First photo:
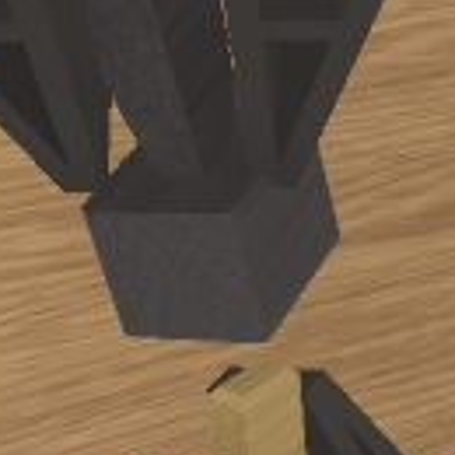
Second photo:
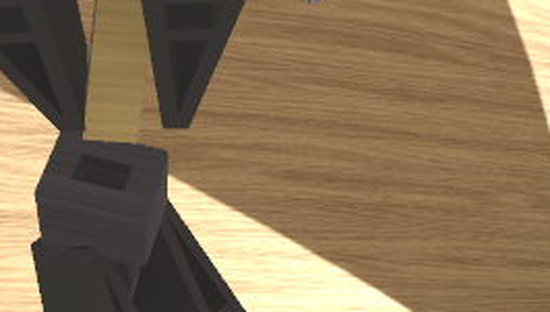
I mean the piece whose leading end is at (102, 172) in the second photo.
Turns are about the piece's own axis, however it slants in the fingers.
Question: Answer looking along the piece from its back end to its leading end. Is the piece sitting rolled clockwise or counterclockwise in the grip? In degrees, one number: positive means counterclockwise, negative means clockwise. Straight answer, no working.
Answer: -22
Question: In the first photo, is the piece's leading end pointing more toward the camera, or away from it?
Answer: Away
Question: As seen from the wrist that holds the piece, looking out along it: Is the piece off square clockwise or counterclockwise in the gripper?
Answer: Clockwise
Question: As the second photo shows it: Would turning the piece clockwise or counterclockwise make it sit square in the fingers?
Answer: Clockwise
